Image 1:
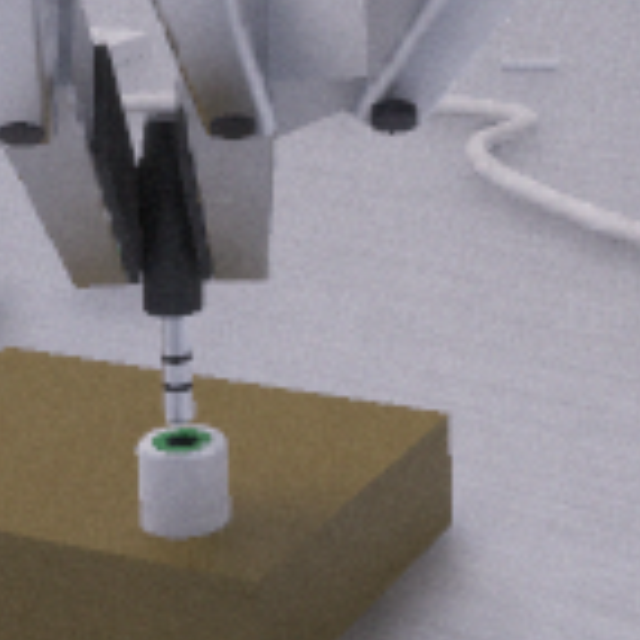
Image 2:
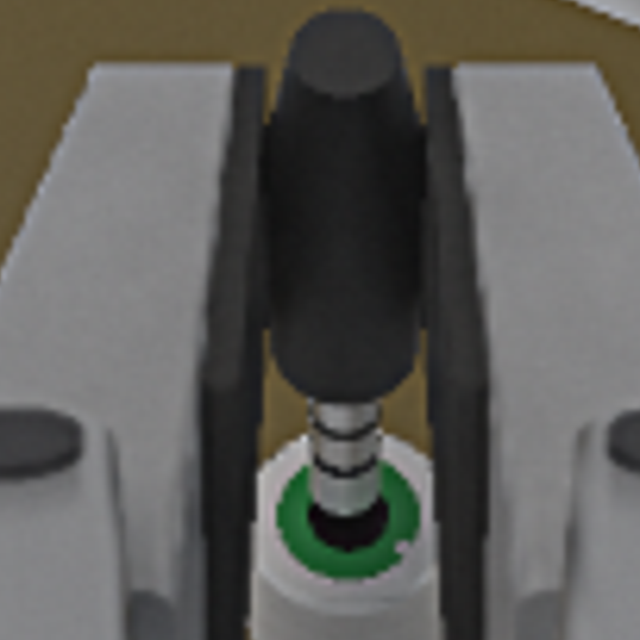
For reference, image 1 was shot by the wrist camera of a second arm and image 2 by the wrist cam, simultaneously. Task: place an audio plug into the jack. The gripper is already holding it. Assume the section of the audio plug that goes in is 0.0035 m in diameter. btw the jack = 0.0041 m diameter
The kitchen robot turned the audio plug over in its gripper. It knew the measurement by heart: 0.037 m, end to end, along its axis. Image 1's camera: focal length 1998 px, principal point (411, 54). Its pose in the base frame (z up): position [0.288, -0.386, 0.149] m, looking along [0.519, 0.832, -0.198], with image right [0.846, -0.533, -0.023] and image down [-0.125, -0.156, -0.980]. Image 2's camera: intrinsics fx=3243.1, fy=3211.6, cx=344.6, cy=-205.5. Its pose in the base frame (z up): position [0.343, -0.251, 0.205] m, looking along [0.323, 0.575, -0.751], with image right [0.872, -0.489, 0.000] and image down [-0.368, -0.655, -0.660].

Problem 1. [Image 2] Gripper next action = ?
It's lined up and straight, so guide it straight in.
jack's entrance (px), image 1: (182, 440)
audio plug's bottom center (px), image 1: (179, 421)
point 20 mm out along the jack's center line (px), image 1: (174, 278)
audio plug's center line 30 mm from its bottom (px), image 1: (167, 175)
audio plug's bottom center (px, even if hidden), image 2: (345, 488)
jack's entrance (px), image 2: (348, 515)
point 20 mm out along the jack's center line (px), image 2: (348, 303)
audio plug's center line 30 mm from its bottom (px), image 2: (345, 145)
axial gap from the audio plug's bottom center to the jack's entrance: 2.4 mm
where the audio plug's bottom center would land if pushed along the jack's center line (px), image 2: (345, 512)
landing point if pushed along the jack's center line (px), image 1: (180, 440)
